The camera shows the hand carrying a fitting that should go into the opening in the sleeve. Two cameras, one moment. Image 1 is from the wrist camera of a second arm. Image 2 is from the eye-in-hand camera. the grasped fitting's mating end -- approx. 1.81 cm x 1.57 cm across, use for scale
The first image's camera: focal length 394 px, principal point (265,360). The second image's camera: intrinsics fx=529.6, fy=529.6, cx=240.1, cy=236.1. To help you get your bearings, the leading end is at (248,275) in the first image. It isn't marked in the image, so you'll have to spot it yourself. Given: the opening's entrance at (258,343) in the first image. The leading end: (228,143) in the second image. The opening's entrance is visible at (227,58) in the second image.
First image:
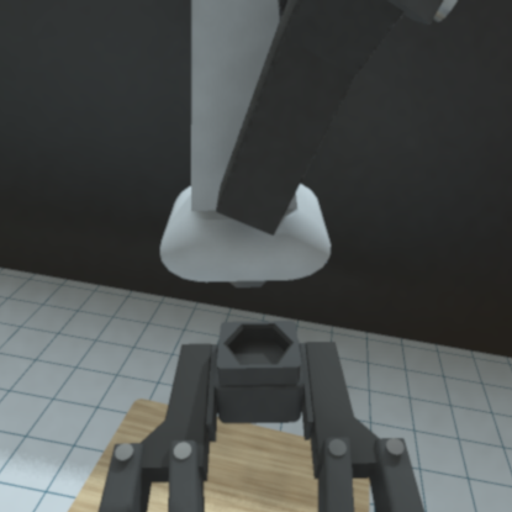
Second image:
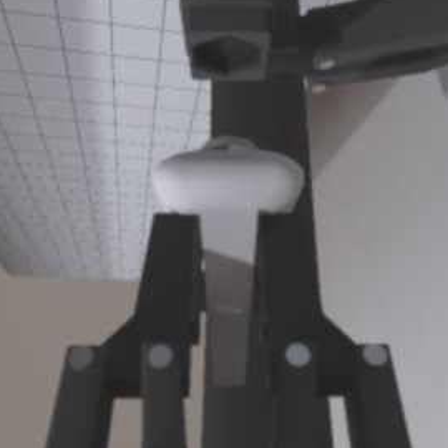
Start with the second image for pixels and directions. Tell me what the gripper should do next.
Shift the fitting 2 mm closer to the camera. Then push it straight in.
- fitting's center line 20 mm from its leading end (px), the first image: (244,197)
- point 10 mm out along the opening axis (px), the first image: (258,316)
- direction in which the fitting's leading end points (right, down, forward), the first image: [0.01, 0.72, 0.69]
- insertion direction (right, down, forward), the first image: [0.00, 0.72, 0.69]
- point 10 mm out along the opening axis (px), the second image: (227,93)
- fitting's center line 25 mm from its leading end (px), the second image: (228,239)
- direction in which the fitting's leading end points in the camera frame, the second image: [-0.01, -0.98, 0.20]
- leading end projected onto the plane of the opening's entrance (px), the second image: (228,62)
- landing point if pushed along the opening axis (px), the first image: (250,343)
